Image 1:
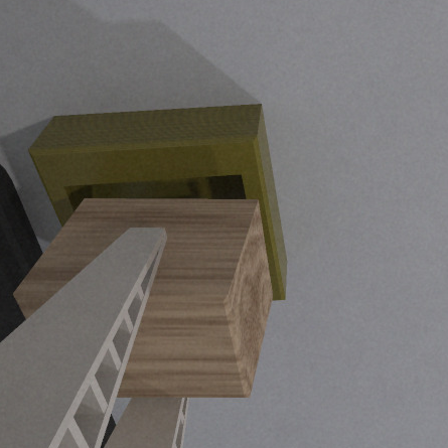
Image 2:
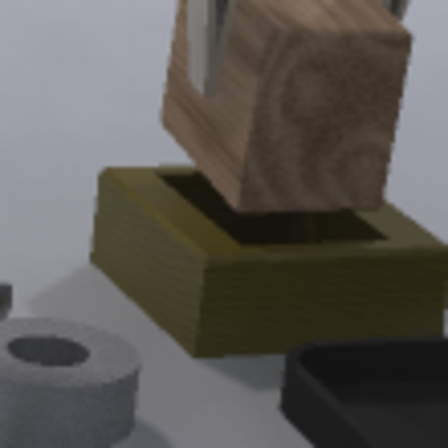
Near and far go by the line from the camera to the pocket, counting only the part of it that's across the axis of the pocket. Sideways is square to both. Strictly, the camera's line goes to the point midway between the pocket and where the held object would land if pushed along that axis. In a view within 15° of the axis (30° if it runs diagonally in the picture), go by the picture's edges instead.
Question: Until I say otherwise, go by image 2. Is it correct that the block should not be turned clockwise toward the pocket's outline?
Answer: Yes
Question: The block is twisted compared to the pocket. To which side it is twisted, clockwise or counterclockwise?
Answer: Clockwise
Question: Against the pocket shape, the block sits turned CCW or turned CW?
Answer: CW
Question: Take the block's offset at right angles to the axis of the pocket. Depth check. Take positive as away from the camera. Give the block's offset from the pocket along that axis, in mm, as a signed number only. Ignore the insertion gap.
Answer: +5.0
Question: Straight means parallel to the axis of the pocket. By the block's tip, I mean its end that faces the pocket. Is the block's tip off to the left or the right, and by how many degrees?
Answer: The left, 2°
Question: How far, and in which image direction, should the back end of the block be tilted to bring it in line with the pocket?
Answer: 2° to the left
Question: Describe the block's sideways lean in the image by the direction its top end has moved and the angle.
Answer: Right, 2°
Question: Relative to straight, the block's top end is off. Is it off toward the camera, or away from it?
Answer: toward
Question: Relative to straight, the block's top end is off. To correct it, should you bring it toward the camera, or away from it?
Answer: away
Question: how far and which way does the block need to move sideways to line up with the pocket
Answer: 1.5 mm right
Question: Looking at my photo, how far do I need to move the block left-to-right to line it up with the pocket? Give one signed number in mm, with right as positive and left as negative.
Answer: +1.5 mm
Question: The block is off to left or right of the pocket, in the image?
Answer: Left
